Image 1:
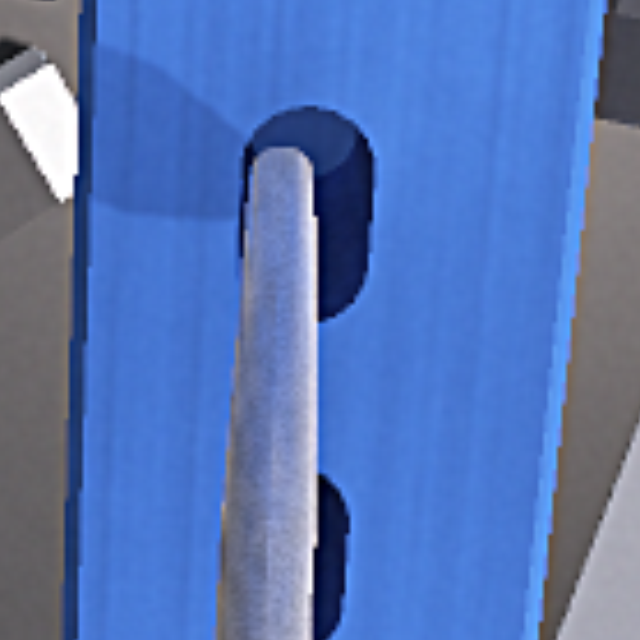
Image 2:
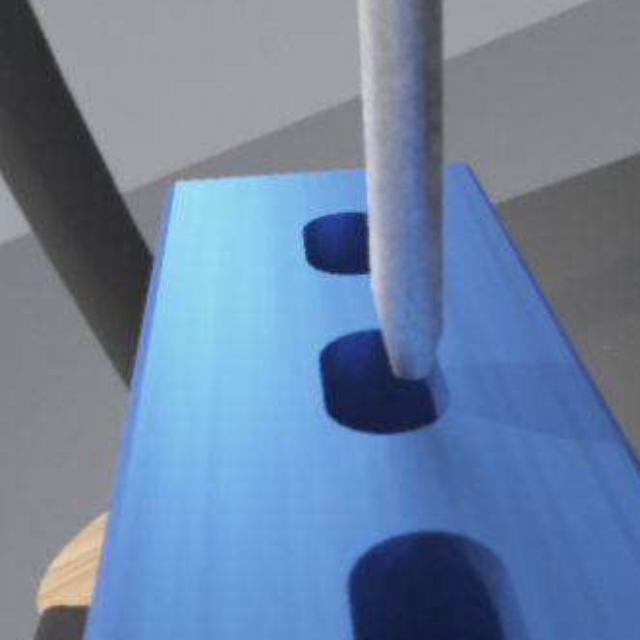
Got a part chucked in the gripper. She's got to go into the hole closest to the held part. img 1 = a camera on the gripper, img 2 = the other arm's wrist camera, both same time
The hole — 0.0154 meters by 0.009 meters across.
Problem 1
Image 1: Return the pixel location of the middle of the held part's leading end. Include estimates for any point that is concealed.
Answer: (279, 206)

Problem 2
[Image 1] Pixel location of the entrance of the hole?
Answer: (305, 217)

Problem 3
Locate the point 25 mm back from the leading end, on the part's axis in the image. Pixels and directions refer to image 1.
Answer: (274, 338)

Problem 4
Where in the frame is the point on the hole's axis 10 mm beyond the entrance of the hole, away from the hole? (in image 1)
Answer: (305, 264)

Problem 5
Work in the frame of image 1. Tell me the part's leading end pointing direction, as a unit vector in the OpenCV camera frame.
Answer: [0.04, -0.35, 0.94]

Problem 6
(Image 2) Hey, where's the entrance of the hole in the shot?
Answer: (382, 377)

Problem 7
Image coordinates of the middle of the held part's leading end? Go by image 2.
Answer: (407, 357)

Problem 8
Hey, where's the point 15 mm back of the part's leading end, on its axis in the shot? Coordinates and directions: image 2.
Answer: (402, 149)

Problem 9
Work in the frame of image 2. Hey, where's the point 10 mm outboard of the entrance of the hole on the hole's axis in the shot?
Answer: (376, 250)

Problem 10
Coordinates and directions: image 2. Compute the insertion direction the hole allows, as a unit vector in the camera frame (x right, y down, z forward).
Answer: [0.03, 0.84, 0.55]

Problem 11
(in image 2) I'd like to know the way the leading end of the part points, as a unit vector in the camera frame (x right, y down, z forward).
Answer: [0.03, 0.84, 0.55]

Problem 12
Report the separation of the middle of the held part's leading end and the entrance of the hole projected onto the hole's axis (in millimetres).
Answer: 2.3 mm

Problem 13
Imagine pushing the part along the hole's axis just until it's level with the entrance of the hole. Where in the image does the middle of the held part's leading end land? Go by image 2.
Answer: (408, 384)

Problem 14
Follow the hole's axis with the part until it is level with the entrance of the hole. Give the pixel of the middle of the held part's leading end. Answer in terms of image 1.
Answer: (280, 196)

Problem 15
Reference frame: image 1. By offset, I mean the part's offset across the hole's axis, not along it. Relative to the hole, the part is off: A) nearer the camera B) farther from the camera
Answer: A

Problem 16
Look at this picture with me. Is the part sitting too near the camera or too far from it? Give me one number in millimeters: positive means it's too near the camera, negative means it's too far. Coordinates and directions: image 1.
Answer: +1.5 mm

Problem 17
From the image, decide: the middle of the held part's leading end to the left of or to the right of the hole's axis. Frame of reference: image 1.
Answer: left

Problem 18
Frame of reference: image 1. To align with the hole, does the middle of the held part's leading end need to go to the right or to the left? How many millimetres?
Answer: right, 1.7 mm

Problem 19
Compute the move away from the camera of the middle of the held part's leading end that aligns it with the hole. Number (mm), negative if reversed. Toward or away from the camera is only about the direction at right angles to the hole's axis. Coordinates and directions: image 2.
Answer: 1.2
